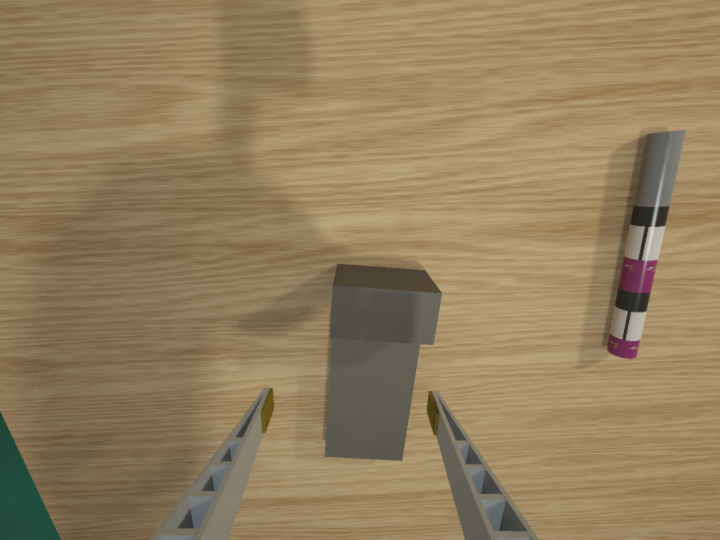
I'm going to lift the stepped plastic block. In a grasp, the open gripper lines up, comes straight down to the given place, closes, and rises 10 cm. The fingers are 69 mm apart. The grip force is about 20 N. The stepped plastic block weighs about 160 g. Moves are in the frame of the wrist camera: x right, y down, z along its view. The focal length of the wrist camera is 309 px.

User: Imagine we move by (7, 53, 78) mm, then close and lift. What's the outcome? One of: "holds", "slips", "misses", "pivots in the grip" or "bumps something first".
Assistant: misses

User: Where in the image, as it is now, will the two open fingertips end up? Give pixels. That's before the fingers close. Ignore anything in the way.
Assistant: (315, 427) and (413, 429)

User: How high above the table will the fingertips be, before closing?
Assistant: 19 mm
